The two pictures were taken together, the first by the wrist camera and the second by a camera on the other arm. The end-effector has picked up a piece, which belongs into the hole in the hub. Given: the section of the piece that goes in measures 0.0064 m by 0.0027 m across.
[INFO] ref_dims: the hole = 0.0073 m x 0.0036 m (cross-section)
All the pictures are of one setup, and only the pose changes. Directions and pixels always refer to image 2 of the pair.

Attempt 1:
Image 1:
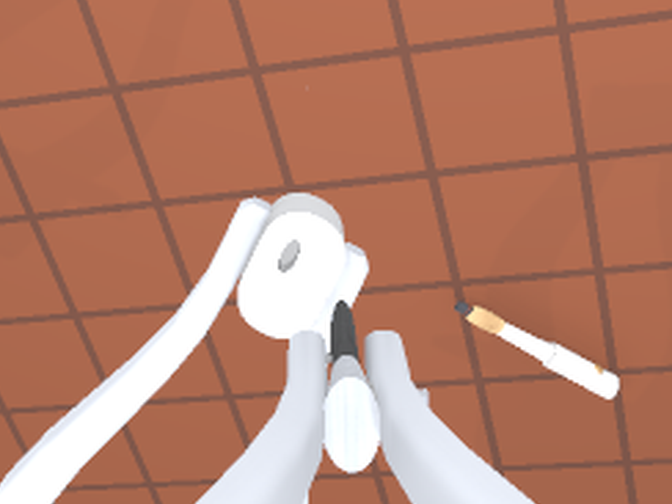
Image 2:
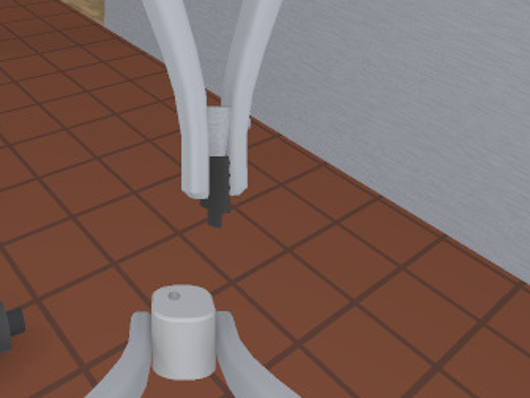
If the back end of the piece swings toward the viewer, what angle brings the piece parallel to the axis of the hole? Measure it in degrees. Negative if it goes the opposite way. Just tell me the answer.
0

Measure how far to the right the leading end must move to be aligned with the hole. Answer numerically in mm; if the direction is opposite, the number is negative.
-11.9

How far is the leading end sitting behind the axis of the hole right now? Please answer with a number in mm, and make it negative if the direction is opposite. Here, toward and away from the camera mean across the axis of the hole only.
-0.8

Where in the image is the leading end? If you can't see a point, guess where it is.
(214, 225)

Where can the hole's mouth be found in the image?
(174, 295)

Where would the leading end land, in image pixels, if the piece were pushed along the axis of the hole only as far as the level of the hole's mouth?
(214, 297)

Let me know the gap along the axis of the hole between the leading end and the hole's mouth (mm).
21.0

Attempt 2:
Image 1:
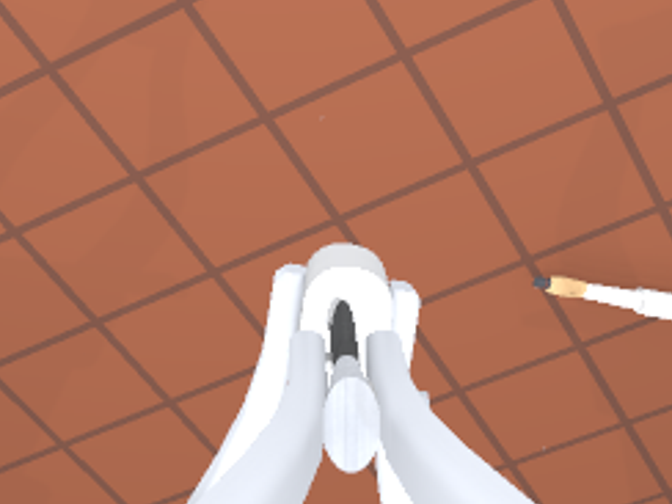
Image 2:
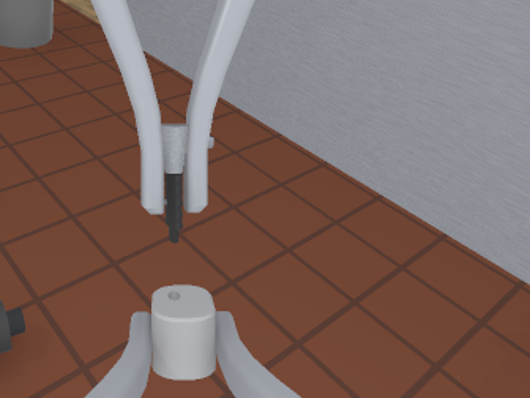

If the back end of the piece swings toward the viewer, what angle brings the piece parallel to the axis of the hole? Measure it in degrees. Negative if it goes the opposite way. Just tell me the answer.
0

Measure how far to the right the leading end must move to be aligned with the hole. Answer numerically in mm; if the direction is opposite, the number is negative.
0.0

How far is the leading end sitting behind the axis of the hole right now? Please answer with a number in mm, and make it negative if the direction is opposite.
3.3

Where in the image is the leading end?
(173, 240)

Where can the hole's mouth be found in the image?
(174, 295)

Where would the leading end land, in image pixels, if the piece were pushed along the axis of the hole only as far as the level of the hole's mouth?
(174, 291)

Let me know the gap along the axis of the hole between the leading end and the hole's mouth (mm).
15.3

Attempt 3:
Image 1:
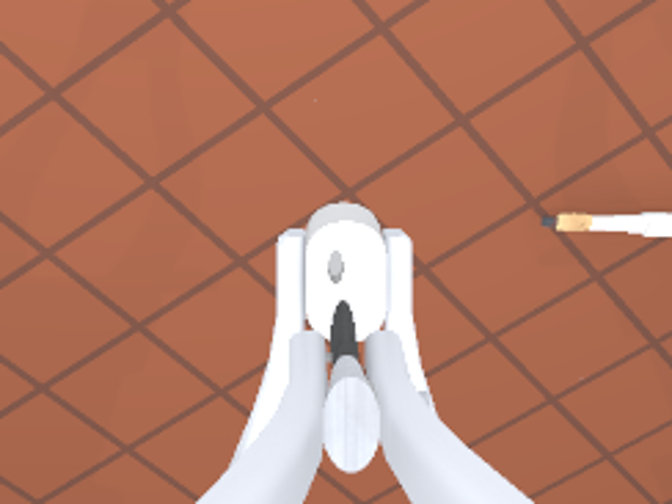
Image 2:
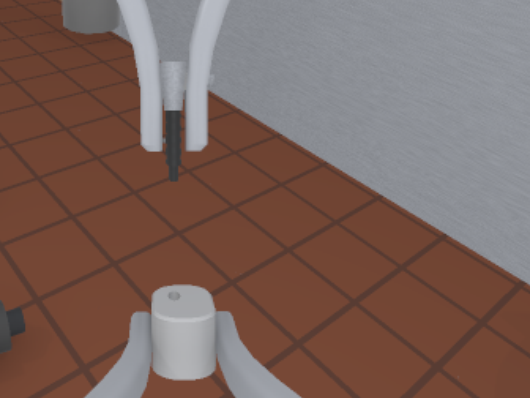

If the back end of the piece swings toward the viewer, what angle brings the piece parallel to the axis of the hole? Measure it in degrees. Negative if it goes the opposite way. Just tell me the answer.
0

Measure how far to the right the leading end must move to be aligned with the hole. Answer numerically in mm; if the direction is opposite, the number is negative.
0.0

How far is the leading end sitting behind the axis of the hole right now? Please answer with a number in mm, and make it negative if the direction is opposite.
0.0

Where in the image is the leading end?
(173, 180)

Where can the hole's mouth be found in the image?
(174, 295)

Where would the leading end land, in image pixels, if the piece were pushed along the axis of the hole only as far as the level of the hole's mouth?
(174, 295)

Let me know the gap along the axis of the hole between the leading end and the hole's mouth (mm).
34.1
